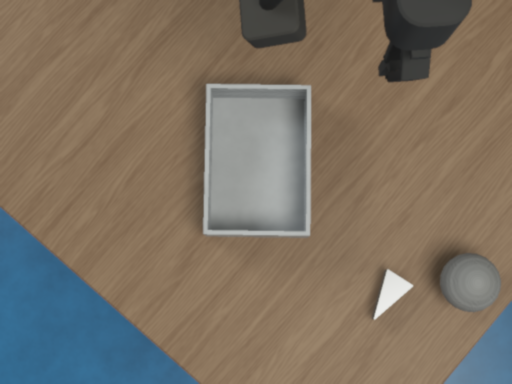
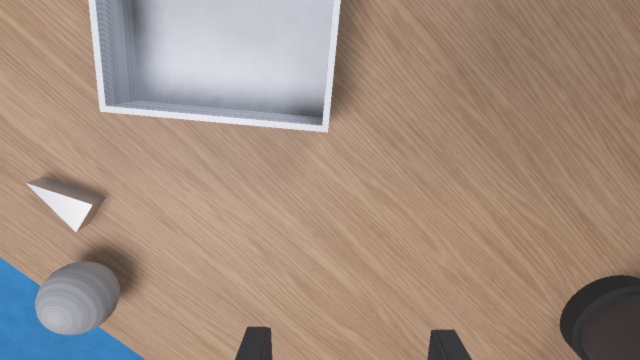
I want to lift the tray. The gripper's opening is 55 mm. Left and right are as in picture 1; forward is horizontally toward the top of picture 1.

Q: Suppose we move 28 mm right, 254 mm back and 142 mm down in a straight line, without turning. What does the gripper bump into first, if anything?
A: Nothing
